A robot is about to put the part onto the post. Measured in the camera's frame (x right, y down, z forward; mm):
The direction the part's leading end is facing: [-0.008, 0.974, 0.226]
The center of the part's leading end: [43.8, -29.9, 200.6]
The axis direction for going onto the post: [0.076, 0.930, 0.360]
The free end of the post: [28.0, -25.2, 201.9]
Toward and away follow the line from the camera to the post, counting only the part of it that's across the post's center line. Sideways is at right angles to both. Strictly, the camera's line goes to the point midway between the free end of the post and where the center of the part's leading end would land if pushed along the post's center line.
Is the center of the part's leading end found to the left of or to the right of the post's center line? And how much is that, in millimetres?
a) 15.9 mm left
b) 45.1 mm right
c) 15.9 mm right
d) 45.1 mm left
c
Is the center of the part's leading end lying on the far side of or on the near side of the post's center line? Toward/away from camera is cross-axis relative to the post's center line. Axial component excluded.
far side
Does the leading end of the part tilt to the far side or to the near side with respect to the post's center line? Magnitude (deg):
9 deg to the near side
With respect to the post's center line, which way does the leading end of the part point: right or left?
left
